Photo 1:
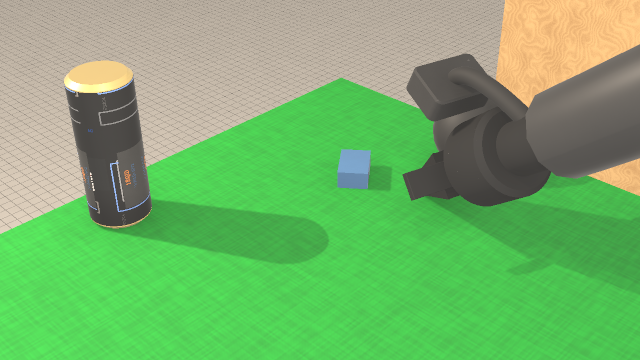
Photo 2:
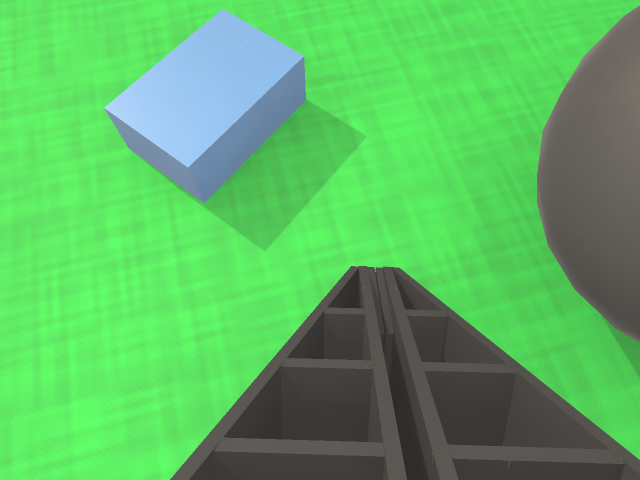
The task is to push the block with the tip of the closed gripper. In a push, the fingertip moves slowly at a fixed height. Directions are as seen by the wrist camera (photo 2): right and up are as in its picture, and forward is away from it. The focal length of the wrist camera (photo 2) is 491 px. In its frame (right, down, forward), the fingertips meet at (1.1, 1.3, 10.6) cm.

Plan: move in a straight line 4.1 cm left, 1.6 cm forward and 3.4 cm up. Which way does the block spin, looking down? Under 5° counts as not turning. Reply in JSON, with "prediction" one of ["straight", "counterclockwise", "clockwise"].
{"prediction": "clockwise"}

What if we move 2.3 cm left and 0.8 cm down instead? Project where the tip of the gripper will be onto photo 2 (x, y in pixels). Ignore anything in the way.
(266, 336)
